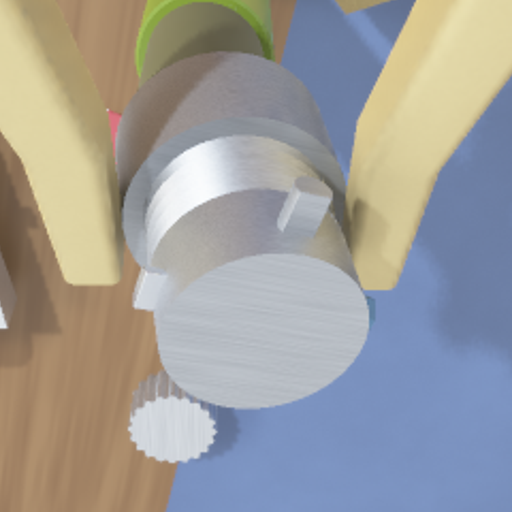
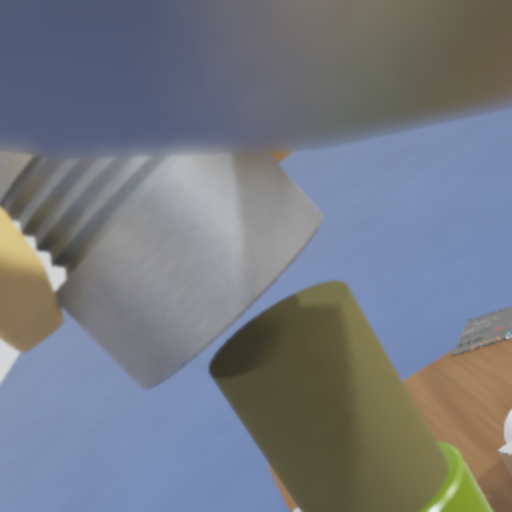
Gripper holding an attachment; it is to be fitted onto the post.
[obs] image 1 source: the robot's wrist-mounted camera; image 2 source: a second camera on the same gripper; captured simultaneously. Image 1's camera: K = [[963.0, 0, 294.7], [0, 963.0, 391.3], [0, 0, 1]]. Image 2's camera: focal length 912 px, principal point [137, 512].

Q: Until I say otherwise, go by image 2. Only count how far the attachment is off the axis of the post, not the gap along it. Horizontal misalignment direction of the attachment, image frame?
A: left
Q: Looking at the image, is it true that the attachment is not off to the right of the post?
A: Yes
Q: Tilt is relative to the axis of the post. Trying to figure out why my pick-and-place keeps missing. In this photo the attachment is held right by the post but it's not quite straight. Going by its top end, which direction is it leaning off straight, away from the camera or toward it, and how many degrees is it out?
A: Away from the camera, 7.5°
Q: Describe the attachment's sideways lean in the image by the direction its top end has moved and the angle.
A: Left, 10.5°
